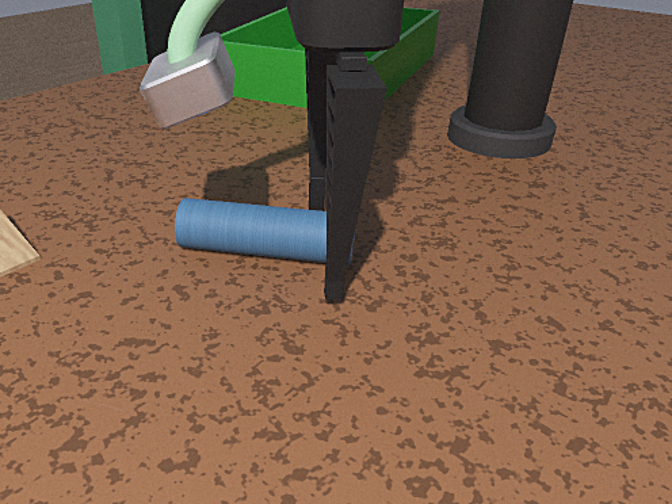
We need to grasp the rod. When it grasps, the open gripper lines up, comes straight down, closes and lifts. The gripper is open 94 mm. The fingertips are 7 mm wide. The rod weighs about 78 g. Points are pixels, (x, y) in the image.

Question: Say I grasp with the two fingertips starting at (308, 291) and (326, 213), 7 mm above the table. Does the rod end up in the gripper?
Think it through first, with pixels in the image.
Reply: Way in: clear.
The fingers overlap it by 25 mm from their tips.
Width at the pads: 31 mm
Once gripped, the pads press on it head-on.
Weight: about 78 g
Center of mass: (266, 231), 33 mm horizontally from the middle of where it's gripped
The pads can hold that.
Answer: Yes.
